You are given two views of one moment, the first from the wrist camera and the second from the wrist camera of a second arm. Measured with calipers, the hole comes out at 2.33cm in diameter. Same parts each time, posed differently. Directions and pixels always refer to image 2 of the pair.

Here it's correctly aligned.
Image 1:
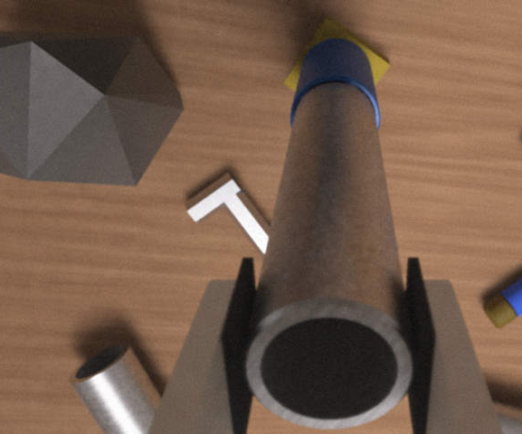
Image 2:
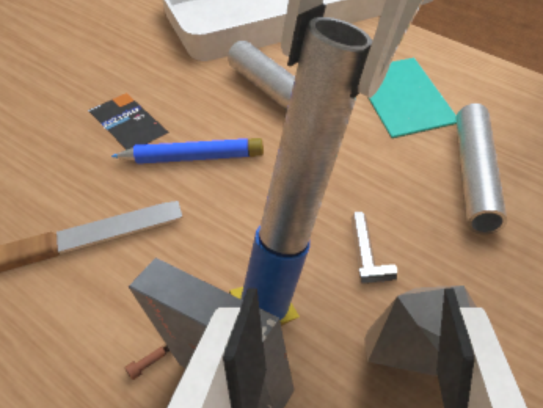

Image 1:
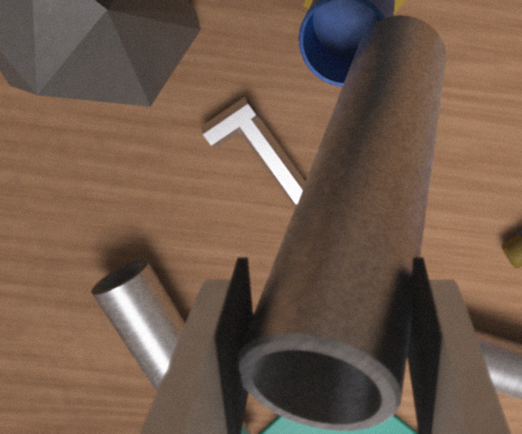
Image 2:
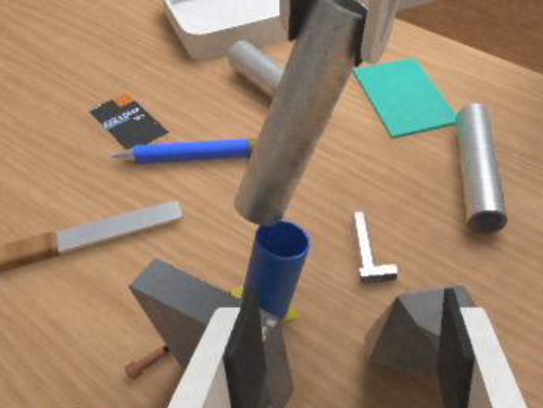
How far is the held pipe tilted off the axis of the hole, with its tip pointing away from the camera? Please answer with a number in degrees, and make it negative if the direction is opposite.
-5
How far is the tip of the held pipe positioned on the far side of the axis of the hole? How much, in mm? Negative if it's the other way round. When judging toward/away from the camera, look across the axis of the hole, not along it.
6
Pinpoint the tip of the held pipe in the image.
(258, 208)
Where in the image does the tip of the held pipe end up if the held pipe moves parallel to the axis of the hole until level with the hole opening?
(255, 222)

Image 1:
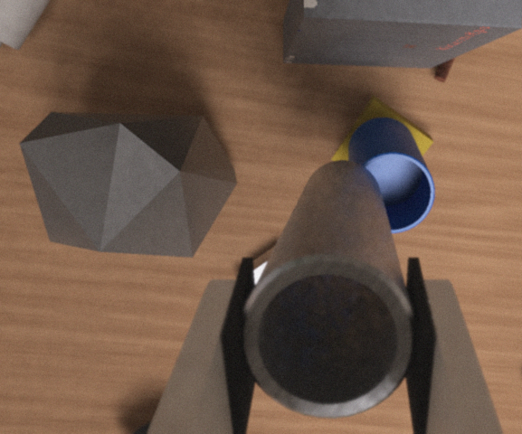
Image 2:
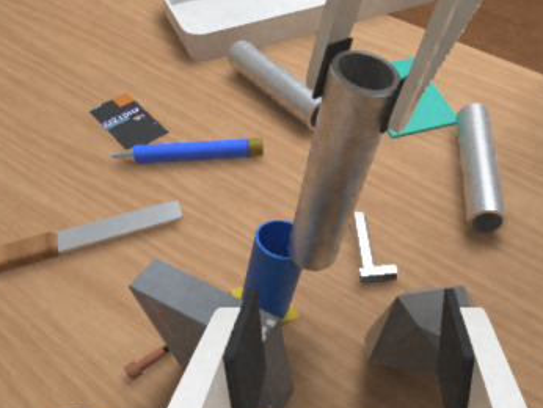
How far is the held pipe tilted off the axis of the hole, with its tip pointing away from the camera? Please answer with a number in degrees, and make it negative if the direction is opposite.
9
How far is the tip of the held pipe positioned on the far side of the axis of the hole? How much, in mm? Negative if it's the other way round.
-4
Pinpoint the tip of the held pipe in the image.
(312, 250)
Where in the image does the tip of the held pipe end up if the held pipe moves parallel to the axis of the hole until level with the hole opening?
(311, 253)

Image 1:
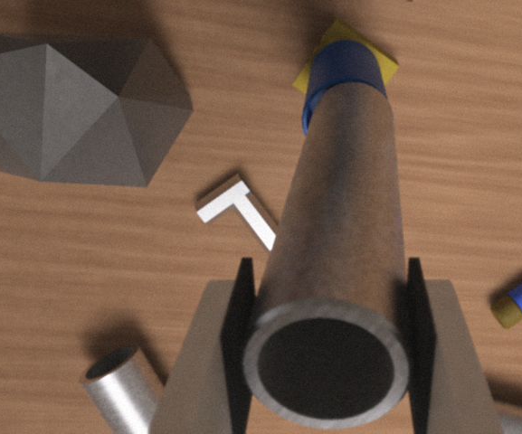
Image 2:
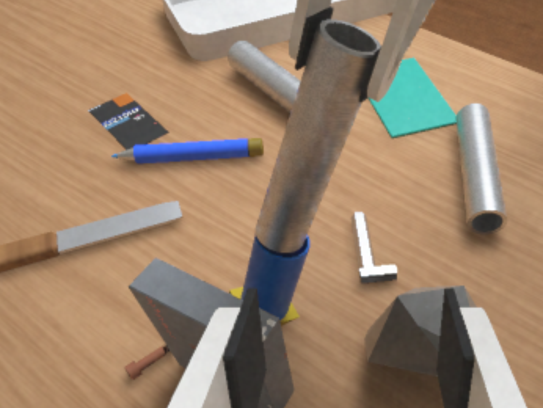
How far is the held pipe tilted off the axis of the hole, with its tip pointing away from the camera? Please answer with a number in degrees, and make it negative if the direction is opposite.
1
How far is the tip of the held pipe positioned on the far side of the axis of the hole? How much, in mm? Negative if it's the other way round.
0
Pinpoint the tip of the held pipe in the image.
(280, 233)
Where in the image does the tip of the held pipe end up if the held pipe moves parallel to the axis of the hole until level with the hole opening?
(279, 237)

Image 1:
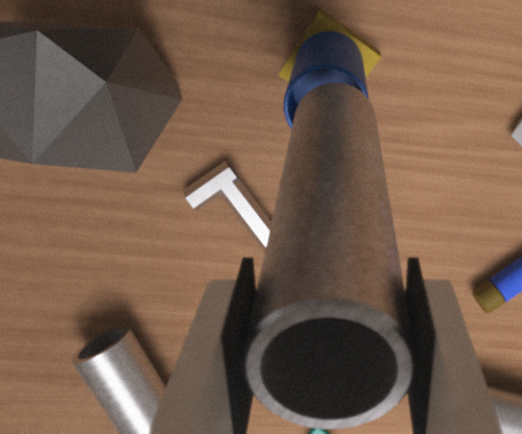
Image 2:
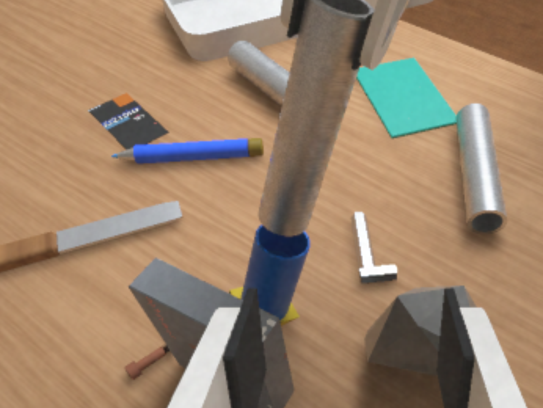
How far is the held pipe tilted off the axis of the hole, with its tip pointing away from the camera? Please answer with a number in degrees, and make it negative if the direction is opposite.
0
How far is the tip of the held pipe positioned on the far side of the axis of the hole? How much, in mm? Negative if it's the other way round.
2
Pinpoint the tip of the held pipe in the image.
(283, 217)
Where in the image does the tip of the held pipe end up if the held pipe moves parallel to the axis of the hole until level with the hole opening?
(279, 235)

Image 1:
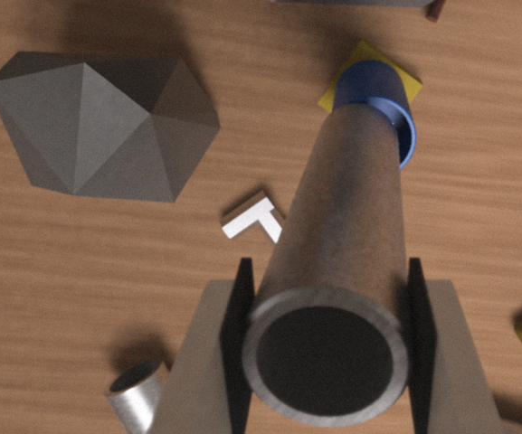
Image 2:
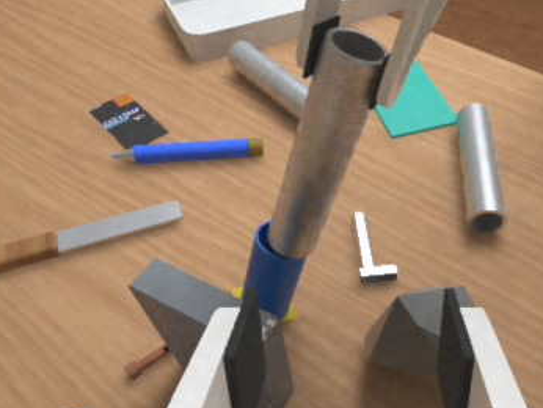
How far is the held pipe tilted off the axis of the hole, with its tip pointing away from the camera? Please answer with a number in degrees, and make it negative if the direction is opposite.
3
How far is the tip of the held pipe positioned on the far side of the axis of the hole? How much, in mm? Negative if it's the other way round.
-1
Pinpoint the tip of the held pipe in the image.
(292, 238)
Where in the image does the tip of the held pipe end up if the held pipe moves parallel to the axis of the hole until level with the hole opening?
(291, 242)
